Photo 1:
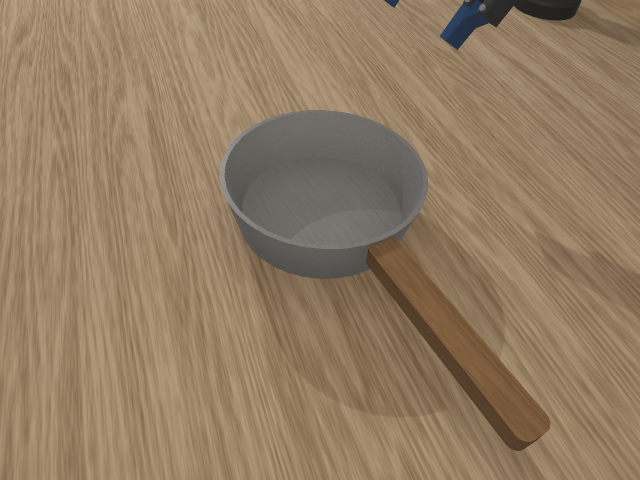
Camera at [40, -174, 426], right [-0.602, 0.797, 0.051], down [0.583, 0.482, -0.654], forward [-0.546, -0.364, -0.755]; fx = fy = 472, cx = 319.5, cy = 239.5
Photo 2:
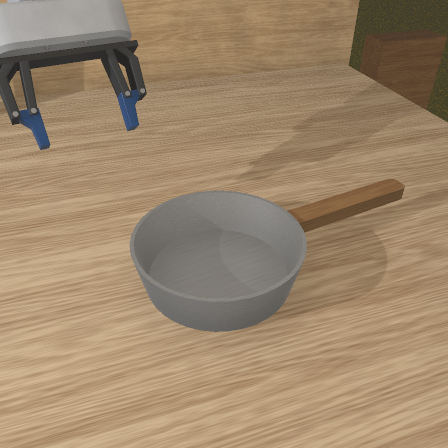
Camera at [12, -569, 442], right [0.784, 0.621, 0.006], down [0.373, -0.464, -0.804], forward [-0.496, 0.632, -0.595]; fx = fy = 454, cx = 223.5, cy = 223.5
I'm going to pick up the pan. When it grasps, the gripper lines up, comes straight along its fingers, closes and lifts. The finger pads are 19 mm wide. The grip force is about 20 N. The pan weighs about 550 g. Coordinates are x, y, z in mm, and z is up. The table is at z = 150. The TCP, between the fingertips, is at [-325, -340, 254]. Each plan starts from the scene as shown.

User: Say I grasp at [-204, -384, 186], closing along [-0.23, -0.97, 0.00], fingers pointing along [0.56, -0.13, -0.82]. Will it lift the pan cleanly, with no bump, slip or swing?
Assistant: No

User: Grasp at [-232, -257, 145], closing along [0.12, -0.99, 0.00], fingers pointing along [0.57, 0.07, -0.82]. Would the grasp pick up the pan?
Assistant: No.

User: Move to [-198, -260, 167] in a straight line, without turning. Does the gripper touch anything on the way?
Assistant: Yes

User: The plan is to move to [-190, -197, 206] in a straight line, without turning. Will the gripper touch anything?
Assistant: No.

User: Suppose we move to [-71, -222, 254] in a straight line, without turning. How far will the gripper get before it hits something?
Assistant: All the way
